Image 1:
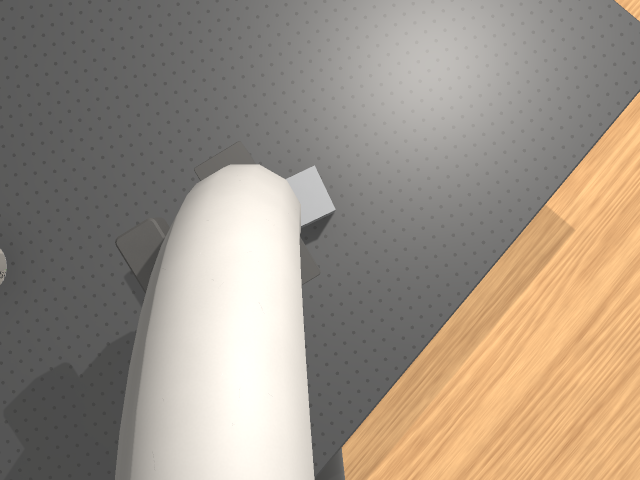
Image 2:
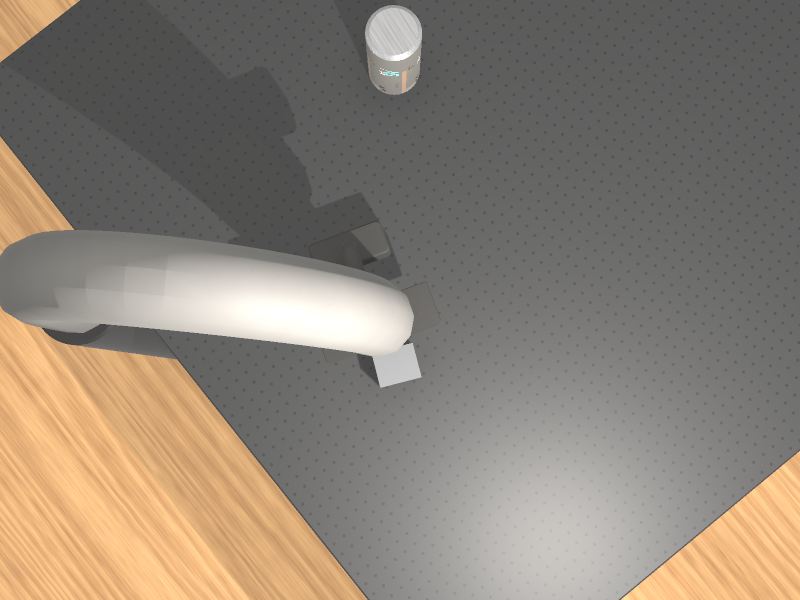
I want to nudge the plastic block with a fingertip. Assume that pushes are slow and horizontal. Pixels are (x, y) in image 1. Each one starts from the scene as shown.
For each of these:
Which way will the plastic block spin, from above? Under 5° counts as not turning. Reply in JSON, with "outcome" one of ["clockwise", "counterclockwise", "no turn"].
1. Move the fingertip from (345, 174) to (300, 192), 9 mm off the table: {"outcome": "counterclockwise"}
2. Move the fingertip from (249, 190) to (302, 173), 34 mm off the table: {"outcome": "clockwise"}
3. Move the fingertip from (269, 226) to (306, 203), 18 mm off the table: {"outcome": "counterclockwise"}
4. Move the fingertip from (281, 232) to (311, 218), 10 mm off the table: {"outcome": "counterclockwise"}
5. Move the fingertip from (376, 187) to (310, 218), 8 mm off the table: {"outcome": "clockwise"}
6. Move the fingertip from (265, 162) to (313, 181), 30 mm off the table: {"outcome": "clockwise"}
